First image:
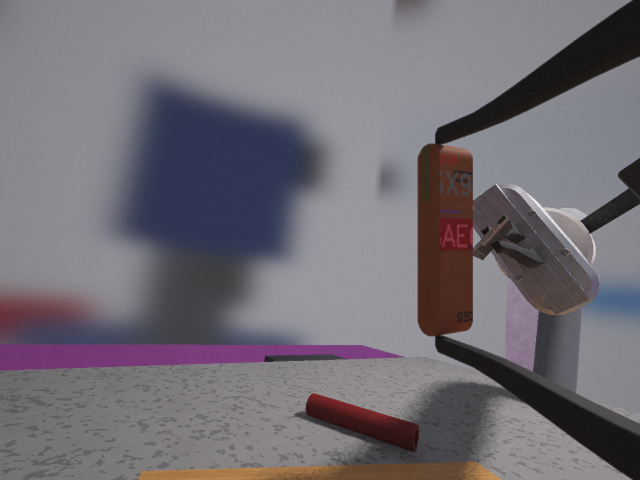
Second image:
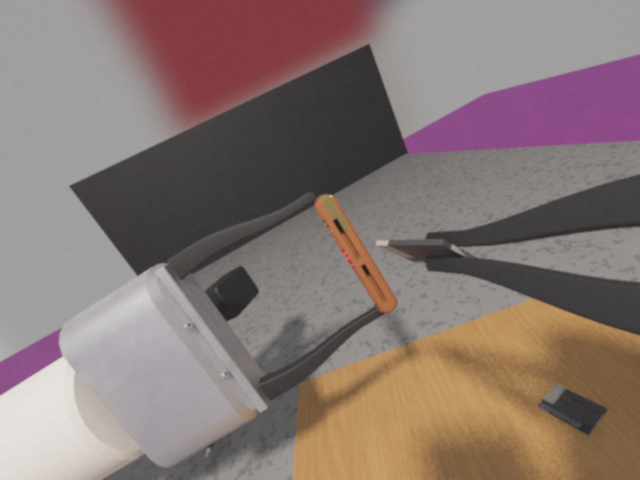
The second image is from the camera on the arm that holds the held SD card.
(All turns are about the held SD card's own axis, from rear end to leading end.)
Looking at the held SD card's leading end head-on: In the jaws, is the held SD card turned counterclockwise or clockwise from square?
Counterclockwise
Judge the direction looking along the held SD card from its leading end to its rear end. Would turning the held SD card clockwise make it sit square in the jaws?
Yes
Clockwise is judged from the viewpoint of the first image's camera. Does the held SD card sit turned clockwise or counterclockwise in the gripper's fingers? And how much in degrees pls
17 degrees counterclockwise
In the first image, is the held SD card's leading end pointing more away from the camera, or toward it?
Toward
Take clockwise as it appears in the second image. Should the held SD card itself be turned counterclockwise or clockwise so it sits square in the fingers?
Counterclockwise
